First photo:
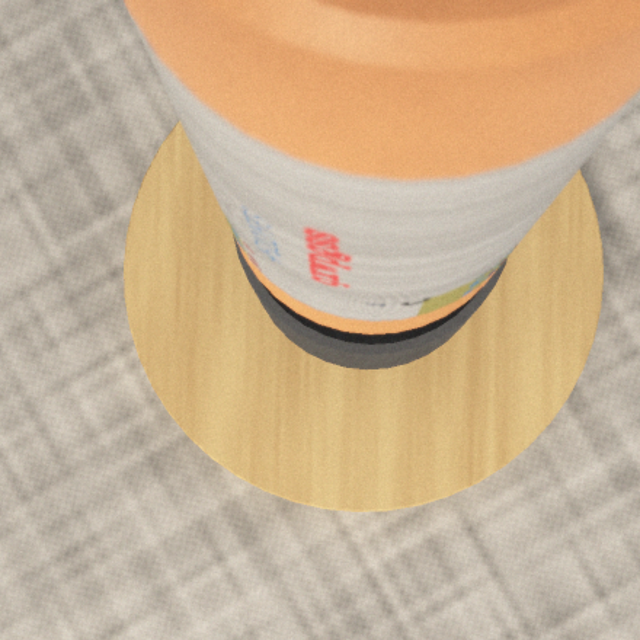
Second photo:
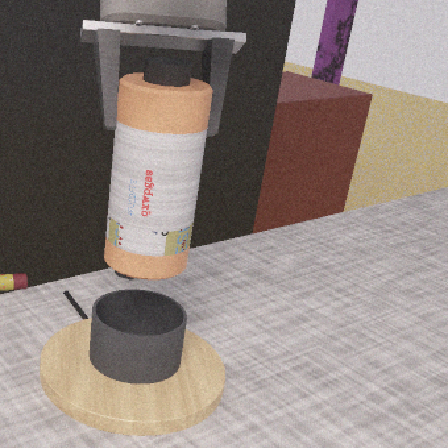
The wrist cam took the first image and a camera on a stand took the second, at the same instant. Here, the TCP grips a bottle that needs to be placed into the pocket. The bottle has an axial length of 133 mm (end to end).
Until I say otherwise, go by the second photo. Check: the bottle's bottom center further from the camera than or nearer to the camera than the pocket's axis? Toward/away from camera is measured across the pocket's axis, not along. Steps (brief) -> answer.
The second photo: bottom at x=145, y=262, pocket at x=139, y=311
The first photo: bottom at x=373, y=190, pocket at x=373, y=212
Let g be the gap along the axis, d the offset away from the second photo's camera, and s the offset to the right in the second photo
s ≈ 0.1 mm
In the second photo it looks 34.0 mm out along the axis: 0.87 g + 0.5 d = 34.0
In the first photo it looks 4.2 mm out along the axis: 0.26 g + 0.96 d - 0.06 s = 4.2
Solving: g = 43.3 mm, d = -7.3 mm
Answer: nearer
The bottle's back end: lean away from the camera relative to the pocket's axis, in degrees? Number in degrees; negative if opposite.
1
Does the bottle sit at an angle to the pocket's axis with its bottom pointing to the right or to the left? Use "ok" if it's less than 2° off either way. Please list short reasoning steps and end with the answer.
Bottom at x=145, y=262
50 mm back along its center line: x=153, y=192
If it were straight, that would be at x=152, y=193
The difference has a component of 0.5 px to the right
At about 1.54 px/mm, that's 0.5 / 1.54 = 0.3 mm
Its back end leans asin(0.3 / 50) = 0° that way
Answer: ok
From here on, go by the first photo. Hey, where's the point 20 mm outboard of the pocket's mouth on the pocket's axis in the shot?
x=375, y=188
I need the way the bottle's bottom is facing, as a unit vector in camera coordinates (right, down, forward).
[0.01, 0.03, 1.00]
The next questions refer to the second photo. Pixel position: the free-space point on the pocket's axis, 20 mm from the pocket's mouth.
x=142, y=287
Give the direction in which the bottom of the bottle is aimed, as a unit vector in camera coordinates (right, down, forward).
[-0.09, 0.88, 0.46]
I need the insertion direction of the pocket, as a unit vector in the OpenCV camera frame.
[-0.08, 0.88, 0.47]
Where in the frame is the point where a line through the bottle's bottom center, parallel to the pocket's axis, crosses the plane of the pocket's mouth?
x=139, y=317
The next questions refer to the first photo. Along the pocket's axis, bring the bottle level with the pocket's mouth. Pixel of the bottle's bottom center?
x=368, y=243
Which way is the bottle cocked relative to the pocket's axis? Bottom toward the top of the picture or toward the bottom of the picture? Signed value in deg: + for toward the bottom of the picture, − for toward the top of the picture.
0
